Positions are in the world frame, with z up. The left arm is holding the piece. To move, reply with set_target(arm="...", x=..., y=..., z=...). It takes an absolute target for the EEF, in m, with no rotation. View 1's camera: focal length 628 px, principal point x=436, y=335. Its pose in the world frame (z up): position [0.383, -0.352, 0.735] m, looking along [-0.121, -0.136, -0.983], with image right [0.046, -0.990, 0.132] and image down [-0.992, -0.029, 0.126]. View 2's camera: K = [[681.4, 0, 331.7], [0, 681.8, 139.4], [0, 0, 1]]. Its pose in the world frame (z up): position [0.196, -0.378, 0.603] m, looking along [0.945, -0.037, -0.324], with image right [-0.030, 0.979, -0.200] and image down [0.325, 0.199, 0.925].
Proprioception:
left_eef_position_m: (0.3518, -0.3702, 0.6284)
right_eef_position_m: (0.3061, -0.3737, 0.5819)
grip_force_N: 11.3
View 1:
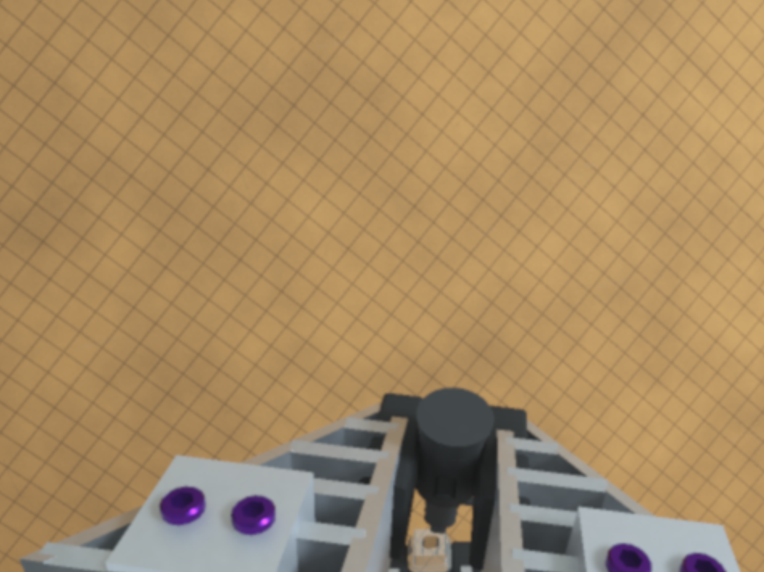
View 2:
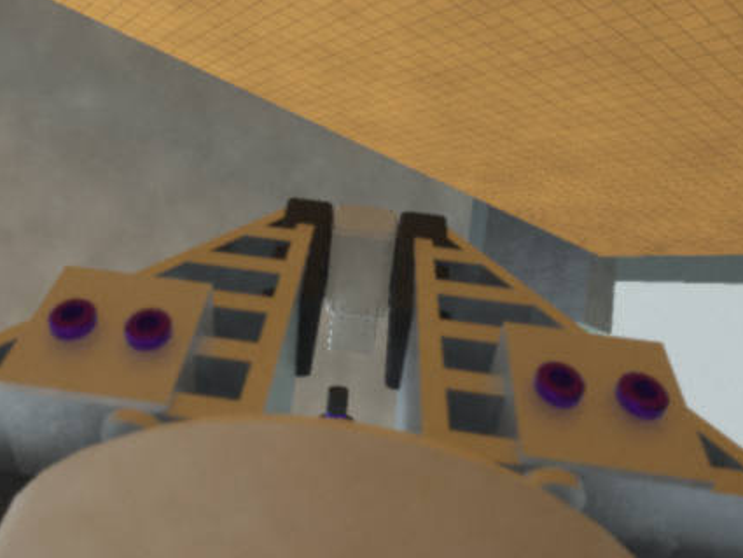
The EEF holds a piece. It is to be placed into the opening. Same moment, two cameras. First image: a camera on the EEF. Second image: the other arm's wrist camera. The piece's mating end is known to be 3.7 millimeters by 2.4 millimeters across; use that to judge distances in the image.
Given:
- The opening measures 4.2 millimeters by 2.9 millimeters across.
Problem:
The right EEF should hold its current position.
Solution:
set_target(arm="right", x=0.3061, y=-0.3737, z=0.5819)
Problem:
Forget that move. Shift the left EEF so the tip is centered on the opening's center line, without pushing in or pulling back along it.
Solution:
set_target(arm="left", x=0.3521, y=-0.3689, z=0.6280)
